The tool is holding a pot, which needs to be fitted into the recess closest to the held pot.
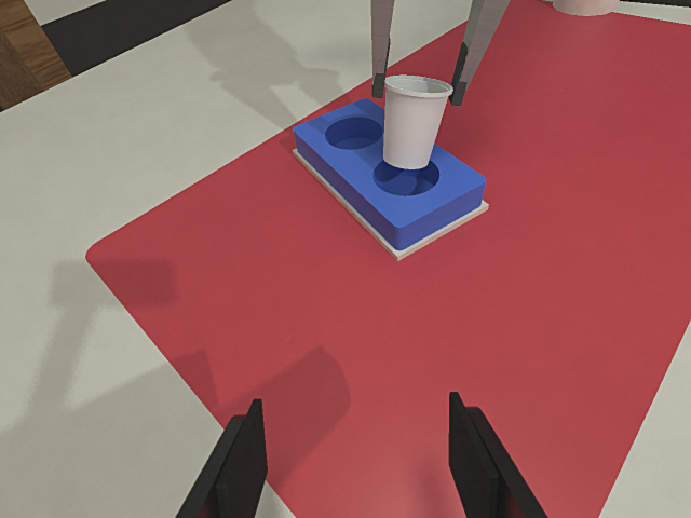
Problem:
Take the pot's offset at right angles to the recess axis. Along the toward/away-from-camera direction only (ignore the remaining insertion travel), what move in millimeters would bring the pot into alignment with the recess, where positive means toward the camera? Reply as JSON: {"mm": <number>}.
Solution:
{"mm": 3.5}

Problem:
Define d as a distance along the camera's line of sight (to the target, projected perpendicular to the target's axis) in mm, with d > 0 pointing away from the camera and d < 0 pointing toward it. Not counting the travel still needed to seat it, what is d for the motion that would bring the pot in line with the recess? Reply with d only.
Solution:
-3.5

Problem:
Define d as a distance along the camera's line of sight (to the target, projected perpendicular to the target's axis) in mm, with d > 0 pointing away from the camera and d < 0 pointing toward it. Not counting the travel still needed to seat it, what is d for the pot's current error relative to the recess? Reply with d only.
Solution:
3.5

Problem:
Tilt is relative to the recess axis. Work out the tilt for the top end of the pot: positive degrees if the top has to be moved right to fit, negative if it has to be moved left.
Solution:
-8°

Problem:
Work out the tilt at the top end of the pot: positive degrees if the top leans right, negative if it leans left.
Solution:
+8°

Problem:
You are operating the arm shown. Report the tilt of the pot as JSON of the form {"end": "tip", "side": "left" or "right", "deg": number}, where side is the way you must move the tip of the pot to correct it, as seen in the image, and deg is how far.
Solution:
{"end": "tip", "side": "right", "deg": 8}

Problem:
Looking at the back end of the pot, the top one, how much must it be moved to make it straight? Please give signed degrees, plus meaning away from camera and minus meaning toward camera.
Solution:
-14°

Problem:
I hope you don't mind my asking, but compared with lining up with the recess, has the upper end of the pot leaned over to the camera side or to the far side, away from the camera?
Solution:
Far side
